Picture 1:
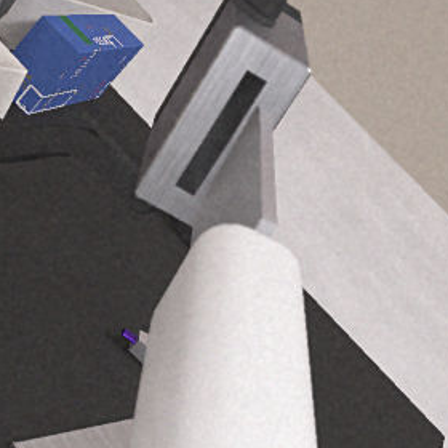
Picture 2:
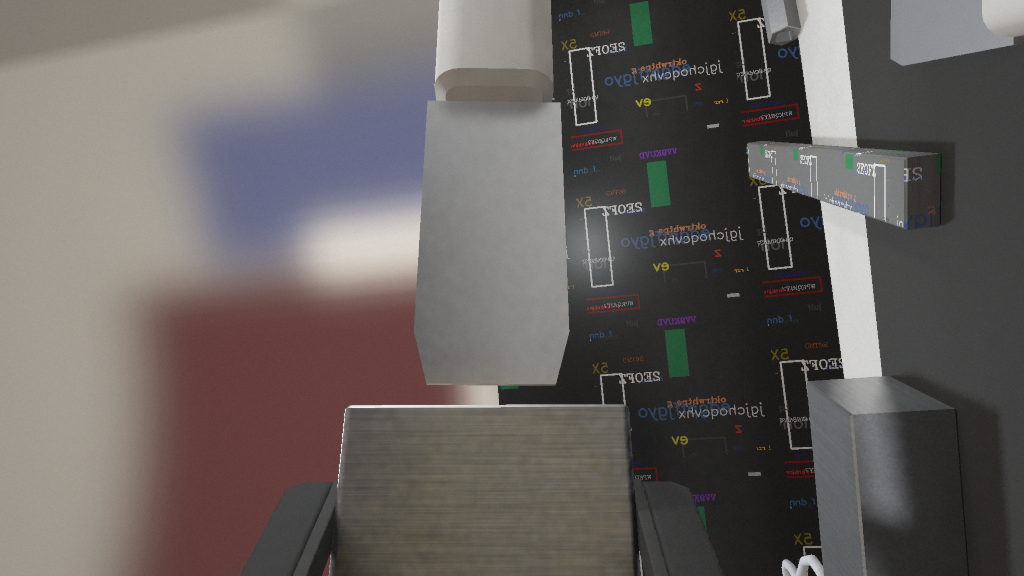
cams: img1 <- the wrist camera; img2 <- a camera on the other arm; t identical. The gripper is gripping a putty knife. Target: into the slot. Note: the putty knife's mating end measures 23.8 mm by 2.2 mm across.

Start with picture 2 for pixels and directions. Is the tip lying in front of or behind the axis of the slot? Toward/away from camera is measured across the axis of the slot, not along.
behind
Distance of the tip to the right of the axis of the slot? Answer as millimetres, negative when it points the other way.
0
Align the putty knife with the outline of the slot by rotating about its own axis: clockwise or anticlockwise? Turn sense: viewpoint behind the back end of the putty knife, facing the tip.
clockwise
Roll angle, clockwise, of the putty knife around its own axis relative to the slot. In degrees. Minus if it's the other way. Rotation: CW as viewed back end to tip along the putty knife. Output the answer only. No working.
-3
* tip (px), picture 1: (232, 153)
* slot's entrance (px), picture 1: (219, 134)
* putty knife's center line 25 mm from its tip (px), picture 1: (229, 211)
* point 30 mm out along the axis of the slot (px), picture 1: (213, 202)
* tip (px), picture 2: (491, 384)
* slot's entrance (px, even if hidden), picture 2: (489, 414)
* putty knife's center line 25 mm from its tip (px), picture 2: (492, 234)
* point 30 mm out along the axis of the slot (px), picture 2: (491, 226)
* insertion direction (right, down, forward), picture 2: [0.00, 0.93, -0.37]
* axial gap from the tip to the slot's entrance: 5 mm
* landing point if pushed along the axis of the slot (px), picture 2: (490, 418)
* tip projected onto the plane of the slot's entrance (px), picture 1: (232, 143)
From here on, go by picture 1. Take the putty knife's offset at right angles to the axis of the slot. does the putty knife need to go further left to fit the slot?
yes
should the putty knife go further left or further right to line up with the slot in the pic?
further left
